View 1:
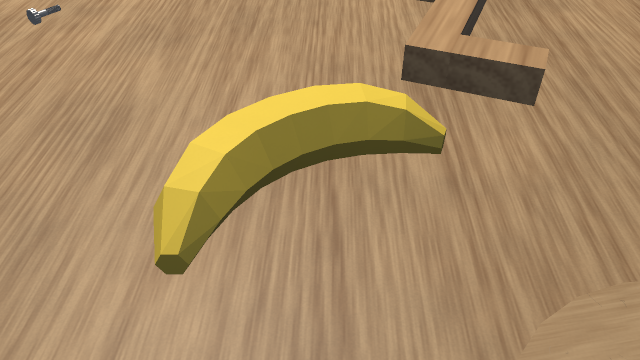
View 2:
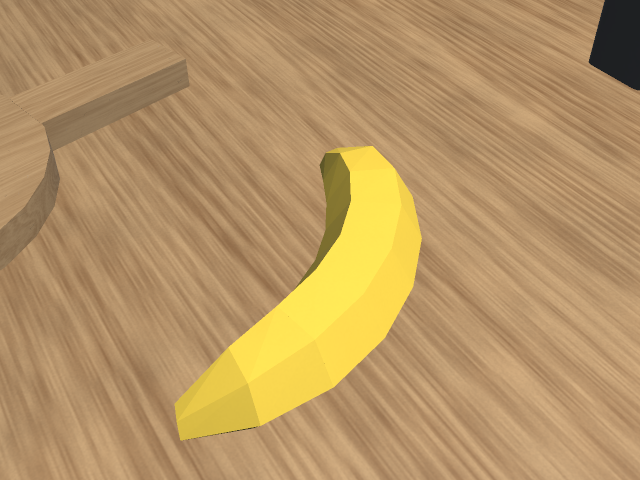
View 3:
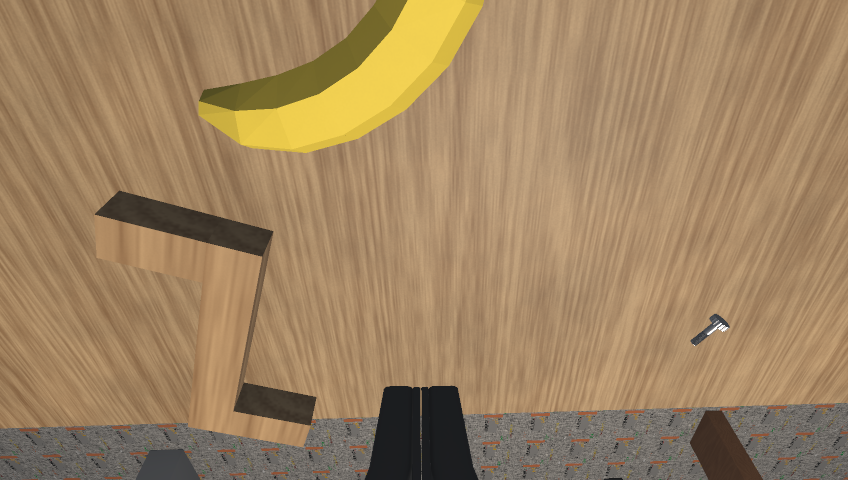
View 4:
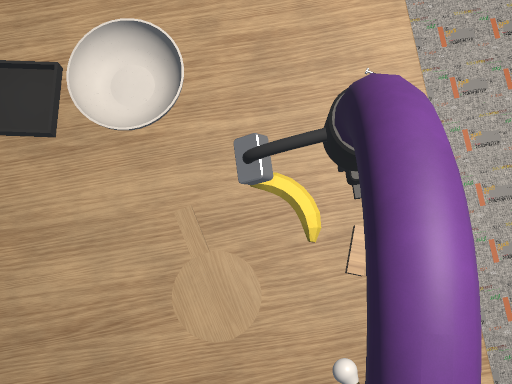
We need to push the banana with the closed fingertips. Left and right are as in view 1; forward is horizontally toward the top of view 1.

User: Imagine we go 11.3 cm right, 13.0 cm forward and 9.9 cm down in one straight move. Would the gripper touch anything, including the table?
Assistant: Yes
